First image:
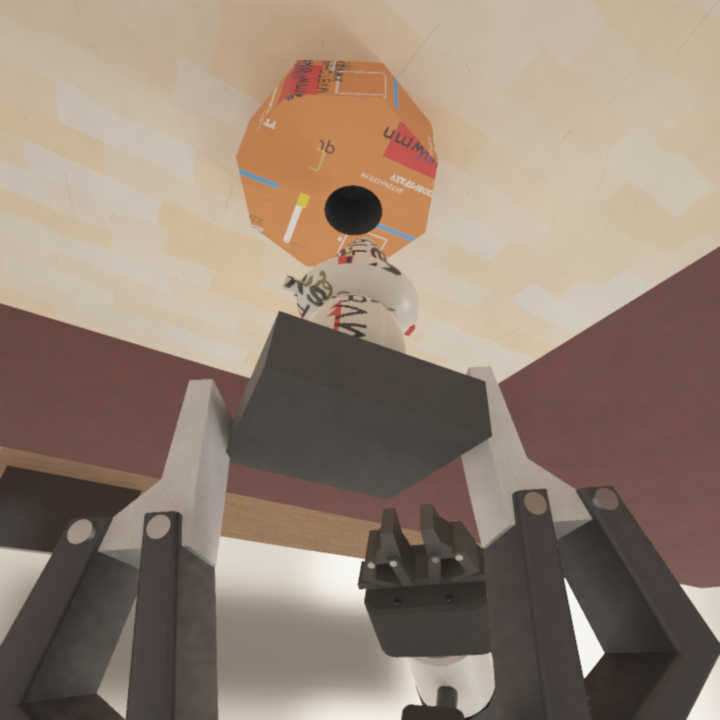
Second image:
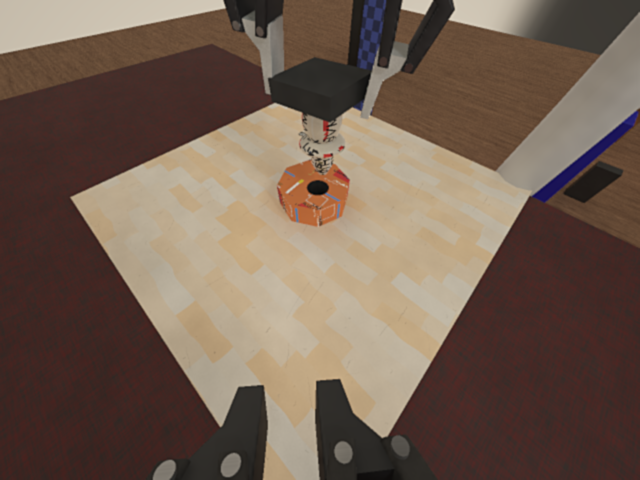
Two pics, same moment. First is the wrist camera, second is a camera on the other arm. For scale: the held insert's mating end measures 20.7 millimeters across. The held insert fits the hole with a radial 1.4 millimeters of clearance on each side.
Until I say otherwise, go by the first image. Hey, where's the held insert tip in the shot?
(363, 246)

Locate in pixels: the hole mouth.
(353, 211)

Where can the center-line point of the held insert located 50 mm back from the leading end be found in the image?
(352, 351)

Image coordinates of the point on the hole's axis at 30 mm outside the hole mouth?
(349, 262)

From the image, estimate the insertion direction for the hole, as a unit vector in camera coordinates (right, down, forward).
[0.04, -0.81, 0.58]

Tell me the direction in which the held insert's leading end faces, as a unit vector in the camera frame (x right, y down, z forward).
[0.08, -0.79, 0.60]

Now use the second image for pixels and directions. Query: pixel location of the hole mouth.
(317, 187)

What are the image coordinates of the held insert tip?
(322, 172)

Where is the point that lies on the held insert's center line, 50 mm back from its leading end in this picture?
(322, 120)

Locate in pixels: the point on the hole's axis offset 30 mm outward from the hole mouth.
(317, 163)

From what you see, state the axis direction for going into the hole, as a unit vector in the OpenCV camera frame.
[-0.01, 0.57, 0.82]

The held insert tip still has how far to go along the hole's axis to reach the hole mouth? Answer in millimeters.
21 mm

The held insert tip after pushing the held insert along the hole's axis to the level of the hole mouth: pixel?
(322, 188)

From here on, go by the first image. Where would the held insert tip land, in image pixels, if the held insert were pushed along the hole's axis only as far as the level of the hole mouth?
(365, 212)

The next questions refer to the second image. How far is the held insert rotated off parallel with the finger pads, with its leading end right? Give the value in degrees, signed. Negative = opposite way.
8

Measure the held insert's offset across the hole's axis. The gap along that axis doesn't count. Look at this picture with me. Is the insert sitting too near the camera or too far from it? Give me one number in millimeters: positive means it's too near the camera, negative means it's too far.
+1 mm

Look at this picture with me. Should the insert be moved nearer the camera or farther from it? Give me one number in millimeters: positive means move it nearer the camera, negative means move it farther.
-1 mm

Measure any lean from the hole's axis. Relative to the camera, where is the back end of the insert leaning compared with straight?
Away from the camera

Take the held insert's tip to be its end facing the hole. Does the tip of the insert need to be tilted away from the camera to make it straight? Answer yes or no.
yes

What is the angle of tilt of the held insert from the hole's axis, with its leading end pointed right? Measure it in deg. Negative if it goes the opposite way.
2

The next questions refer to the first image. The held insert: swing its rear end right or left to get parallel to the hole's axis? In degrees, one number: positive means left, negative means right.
-2

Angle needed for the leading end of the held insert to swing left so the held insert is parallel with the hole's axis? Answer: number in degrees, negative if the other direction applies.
2
